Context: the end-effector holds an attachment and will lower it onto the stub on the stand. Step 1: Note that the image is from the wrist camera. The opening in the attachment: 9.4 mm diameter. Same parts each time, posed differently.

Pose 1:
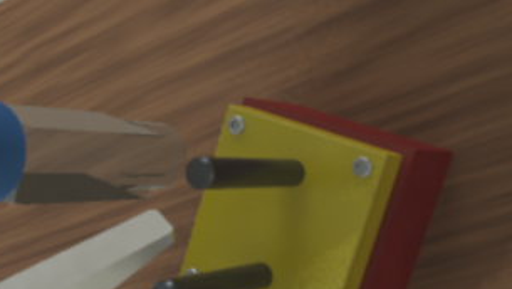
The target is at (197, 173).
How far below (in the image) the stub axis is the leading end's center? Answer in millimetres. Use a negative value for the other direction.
-4.1
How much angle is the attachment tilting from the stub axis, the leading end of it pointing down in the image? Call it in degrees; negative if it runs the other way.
0
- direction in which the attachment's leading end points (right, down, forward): [0.62, 0.00, 0.79]
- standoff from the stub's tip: 28.1 mm

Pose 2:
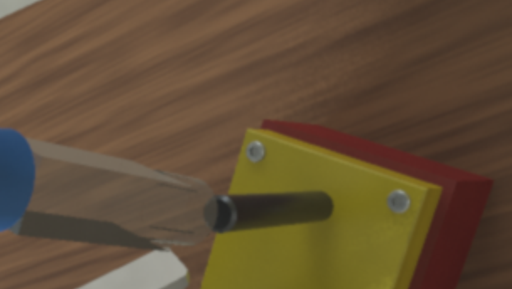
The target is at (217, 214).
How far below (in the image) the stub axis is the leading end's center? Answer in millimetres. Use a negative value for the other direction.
-1.0
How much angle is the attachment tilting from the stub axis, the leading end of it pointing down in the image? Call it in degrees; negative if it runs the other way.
8
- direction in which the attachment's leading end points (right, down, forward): [0.69, 0.14, 0.71]
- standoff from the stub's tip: 9.7 mm

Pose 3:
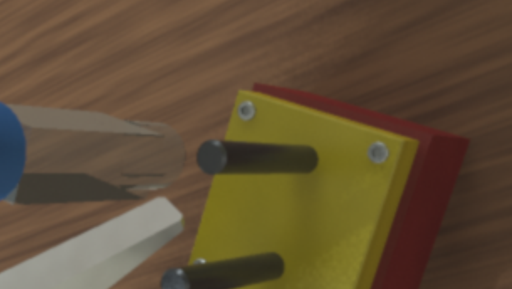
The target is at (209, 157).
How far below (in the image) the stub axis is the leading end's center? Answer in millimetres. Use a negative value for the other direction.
0.0
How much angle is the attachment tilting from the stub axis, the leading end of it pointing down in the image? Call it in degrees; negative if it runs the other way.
0
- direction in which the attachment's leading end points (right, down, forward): [0.62, 0.00, 0.79]
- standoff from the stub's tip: 22.8 mm

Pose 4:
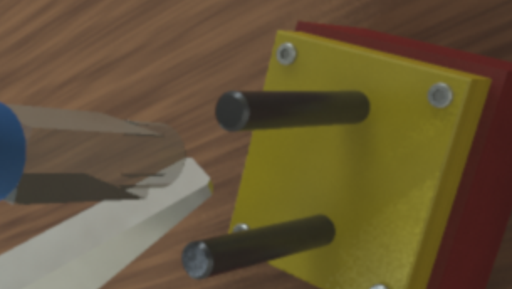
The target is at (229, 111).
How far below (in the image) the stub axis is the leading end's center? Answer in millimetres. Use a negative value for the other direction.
8.6
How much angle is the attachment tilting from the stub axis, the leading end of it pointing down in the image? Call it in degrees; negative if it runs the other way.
4
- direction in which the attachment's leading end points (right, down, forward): [0.62, 0.00, 0.79]
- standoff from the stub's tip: 1.0 mm

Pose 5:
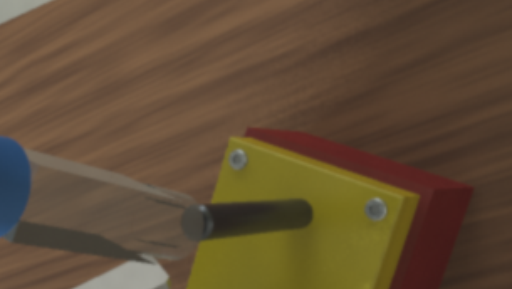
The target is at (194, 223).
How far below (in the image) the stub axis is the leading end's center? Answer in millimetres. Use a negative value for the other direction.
0.4
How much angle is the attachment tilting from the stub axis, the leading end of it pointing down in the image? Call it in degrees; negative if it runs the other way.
10
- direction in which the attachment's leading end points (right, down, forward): [0.66, 0.17, 0.73]
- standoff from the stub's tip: 10.6 mm

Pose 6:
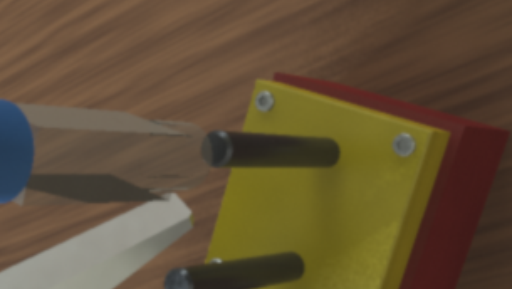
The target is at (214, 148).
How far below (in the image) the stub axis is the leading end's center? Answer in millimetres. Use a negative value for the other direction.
1.8
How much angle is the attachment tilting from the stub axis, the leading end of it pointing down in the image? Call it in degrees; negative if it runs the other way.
0
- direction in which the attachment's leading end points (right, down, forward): [0.68, 0.00, 0.73]
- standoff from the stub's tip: 11.2 mm

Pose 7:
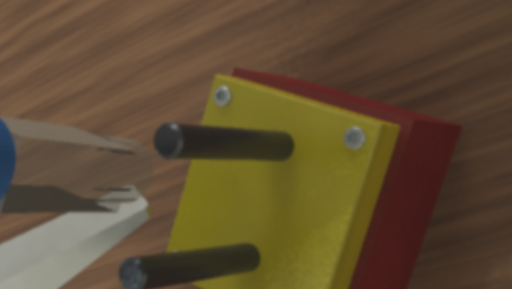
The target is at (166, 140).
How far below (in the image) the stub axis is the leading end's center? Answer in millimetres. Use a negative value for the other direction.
7.3
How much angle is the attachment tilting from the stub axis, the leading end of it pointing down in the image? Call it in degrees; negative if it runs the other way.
2
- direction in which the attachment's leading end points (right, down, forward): [0.53, 0.04, 0.85]
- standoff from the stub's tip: 9.0 mm

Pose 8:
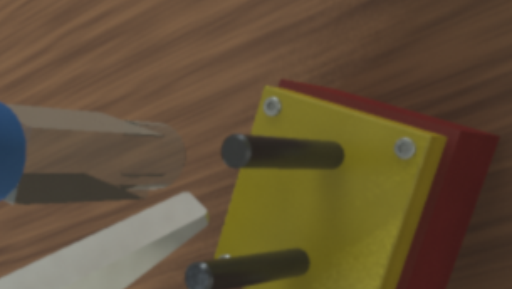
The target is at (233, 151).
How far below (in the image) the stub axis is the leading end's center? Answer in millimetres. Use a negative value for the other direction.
1.8
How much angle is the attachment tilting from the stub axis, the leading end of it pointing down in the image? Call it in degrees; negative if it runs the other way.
0
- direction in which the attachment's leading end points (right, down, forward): [0.62, 0.00, 0.79]
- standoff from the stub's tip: 26.9 mm
